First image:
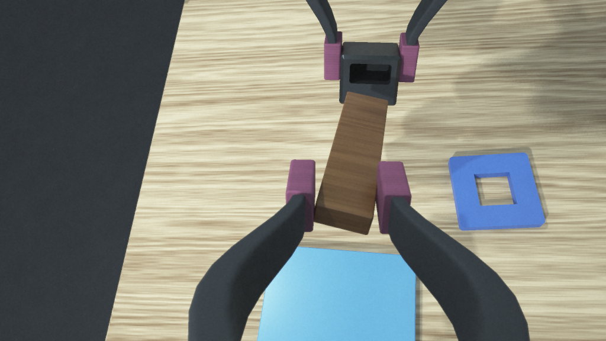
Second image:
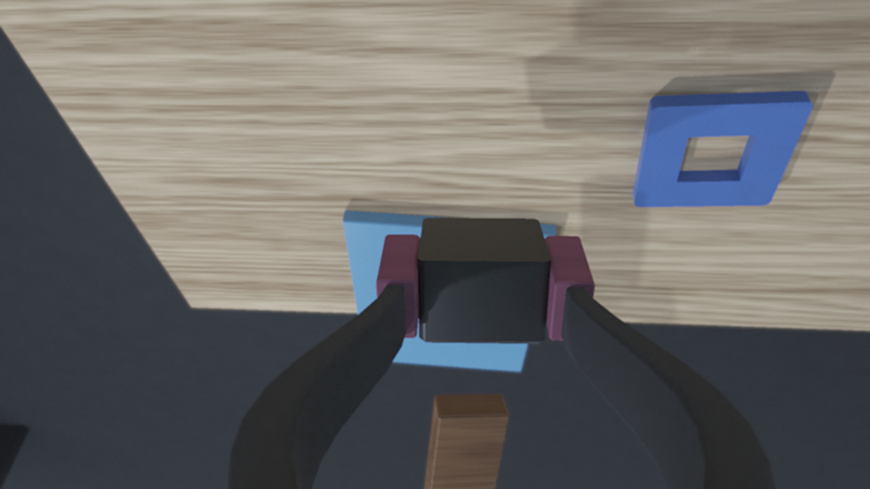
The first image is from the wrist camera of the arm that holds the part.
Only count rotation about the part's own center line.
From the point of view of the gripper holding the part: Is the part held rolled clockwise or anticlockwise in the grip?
clockwise
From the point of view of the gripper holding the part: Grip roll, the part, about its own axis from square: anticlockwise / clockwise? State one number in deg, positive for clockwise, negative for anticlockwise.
9
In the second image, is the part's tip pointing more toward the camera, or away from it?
toward
